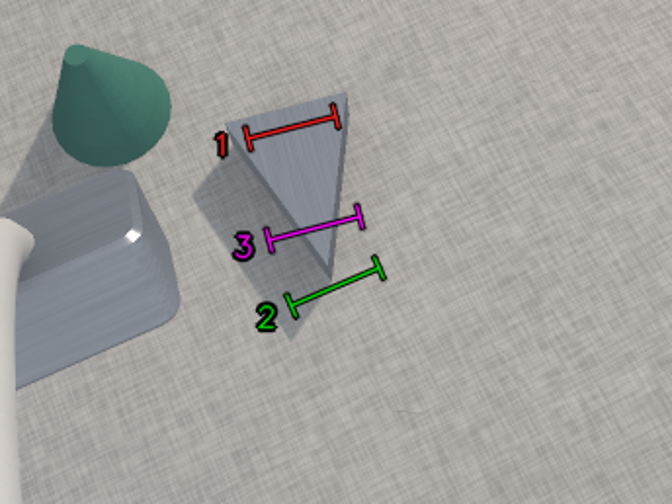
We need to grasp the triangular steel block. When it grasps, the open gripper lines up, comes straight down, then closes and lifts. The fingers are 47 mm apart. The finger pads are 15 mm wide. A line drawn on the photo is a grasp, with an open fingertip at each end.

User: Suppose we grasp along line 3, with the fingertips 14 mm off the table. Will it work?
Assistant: No
